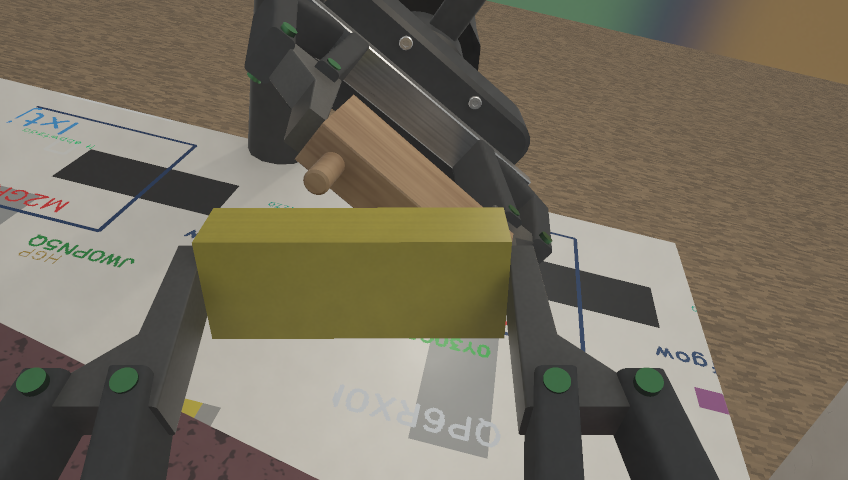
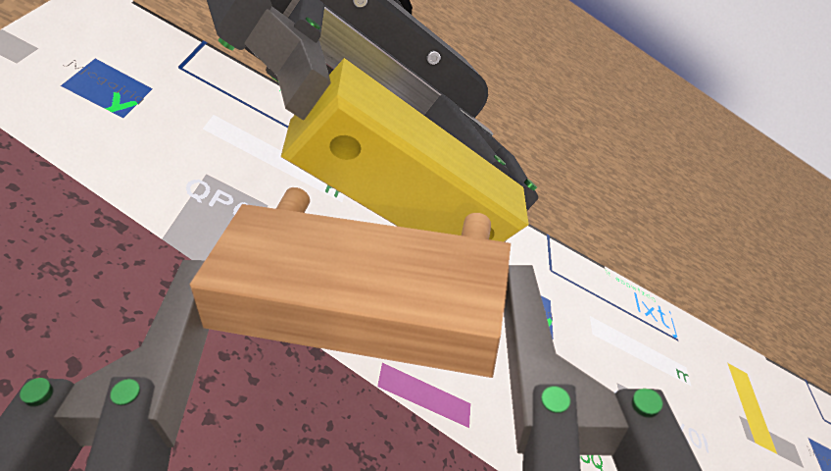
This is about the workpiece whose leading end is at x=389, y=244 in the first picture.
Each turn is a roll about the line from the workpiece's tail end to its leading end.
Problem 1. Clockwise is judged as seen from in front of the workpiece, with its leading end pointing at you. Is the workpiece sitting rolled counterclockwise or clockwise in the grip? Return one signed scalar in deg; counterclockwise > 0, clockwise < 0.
2

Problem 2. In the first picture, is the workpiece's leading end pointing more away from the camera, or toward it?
Toward

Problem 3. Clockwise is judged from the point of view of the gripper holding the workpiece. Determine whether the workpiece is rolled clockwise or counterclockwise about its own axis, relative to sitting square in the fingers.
Clockwise
